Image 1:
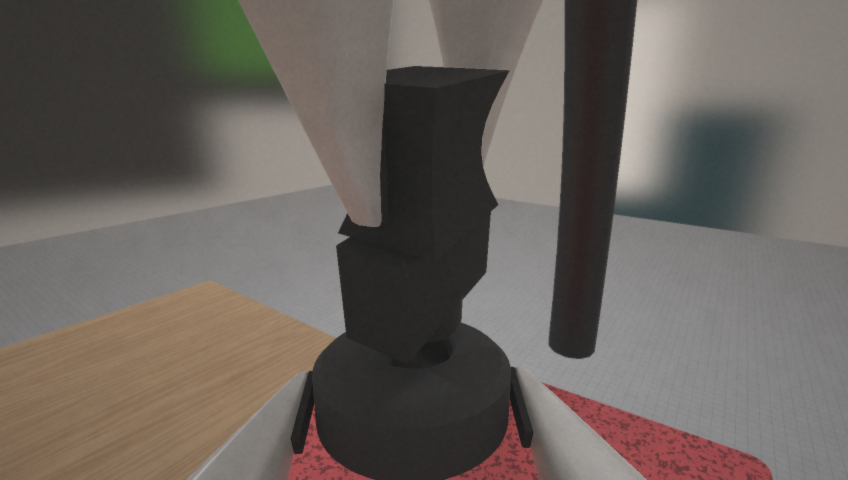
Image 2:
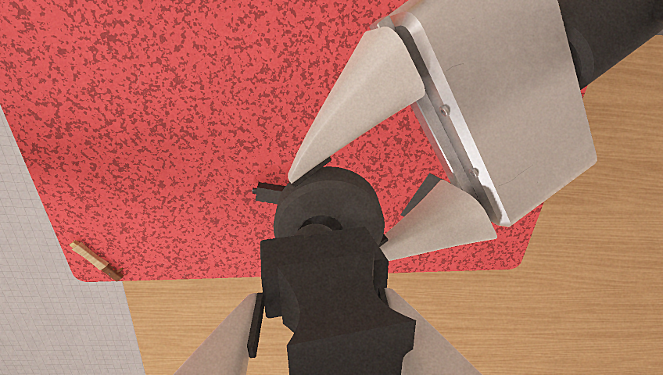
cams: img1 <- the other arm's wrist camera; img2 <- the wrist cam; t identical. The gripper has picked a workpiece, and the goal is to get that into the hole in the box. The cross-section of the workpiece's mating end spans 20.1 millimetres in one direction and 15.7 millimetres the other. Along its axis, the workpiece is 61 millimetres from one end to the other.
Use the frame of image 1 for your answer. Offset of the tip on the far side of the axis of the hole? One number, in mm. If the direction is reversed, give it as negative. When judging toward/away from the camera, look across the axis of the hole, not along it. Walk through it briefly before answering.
Image 1: tip at x=424, y=318, hole at x=414, y=345
Image 2: tip at x=313, y=243, hole at x=321, y=235
Let g be the gap along the axis, d the offset away from image 1's camera, and s the offset to the right in image 1
s ≈ 2.6 mm
In image 1 it looks 7.0 mm out along the axis: 0.87 g + 0.48 d - 0.01 s = 7.0
In image 2 it looks -3.5 mm across the axis (right is positive): -0.85 d - 0.53 s = -3.5
Solving: g = 6.7 mm, d = 2.5 mm
Final answer: +2.5
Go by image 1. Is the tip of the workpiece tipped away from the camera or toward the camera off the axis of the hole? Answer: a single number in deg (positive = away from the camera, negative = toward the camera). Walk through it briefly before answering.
If it were straight, the workpiece would be seen about 65° from end-on
It's seen about 52° from end-on
Its rear end leans 65 - 52 = 13° toward the camera, so its tip points away from the camera
Final answer: +13
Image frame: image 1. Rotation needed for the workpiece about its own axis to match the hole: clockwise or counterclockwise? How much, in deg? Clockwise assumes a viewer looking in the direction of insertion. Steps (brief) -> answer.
Across its tip, its midline runs from x=401, y=310 to x=449, y=327
Matched to the hole, that would run from x=396, y=319 to x=452, y=318
So it's rolled about 32° clockwise
Final answer: Counterclockwise, 32°
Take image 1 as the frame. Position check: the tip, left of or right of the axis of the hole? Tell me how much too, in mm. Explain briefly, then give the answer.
Tip at x=424, y=318, hole at x=414, y=345
Gap along the axis ≈ 6.7 mm
Pushed straight in, it lands at x=424, y=341
Its miss has a component of 9.5 px right
Scale that way ≈ 3.7 px/mm
Offset = 9.5 / 3.7 = 2.6 mm
Final answer: Right, 2.6 mm
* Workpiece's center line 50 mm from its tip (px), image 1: x=423, y=131
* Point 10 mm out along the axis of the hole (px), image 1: x=414, y=311
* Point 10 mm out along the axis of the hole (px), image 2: x=321, y=249
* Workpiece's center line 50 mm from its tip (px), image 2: x=342, y=333
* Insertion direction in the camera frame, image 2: [-0.03, -0.48, 0.87]
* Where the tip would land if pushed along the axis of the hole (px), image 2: x=313, y=233
